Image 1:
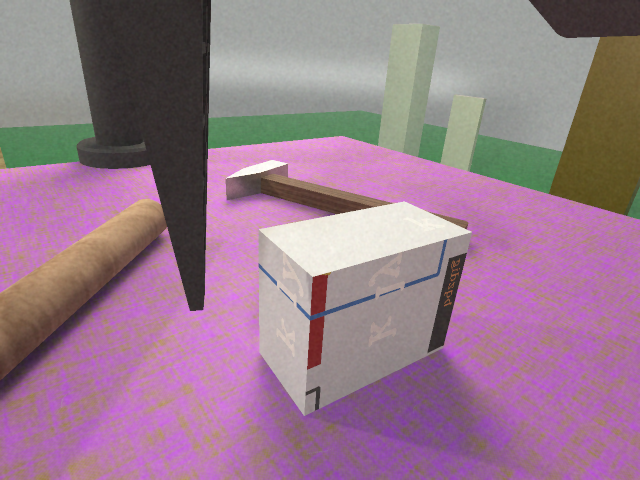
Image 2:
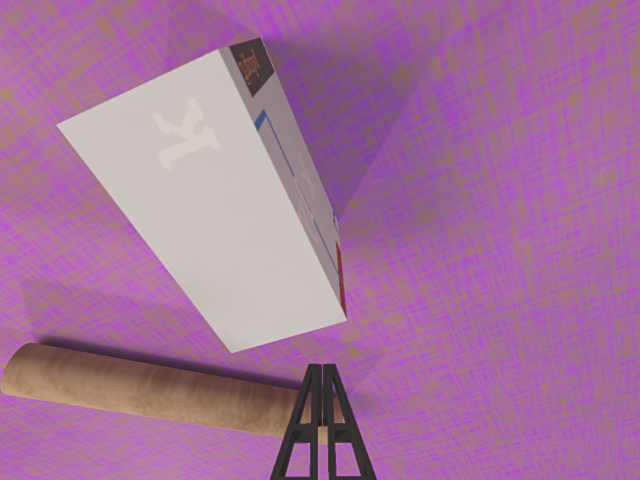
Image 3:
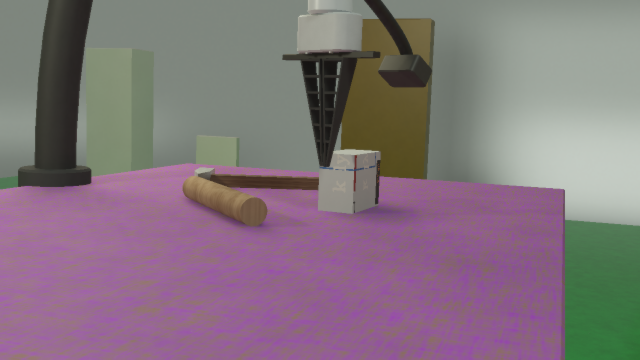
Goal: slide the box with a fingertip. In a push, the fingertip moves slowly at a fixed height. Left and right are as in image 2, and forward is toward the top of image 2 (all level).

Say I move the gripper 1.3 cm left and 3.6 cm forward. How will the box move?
It slides along with almost no turn.

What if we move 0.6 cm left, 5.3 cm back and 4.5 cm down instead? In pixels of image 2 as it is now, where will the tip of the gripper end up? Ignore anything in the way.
(311, 362)

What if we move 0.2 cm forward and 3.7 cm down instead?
(321, 299)

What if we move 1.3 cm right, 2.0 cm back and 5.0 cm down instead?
(345, 313)

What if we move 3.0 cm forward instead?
(322, 310)
